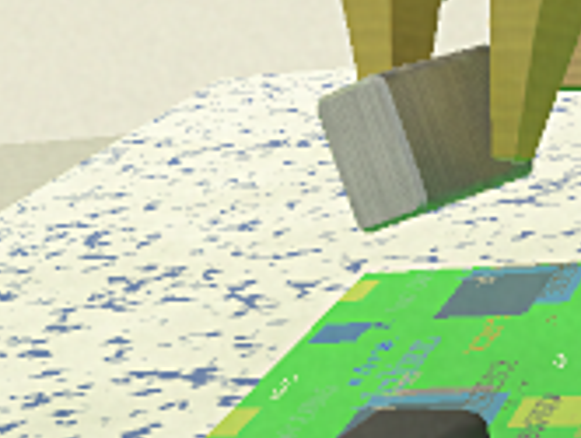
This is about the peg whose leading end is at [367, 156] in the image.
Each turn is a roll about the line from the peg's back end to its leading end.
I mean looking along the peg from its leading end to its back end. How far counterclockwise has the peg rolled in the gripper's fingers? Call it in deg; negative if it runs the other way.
+18
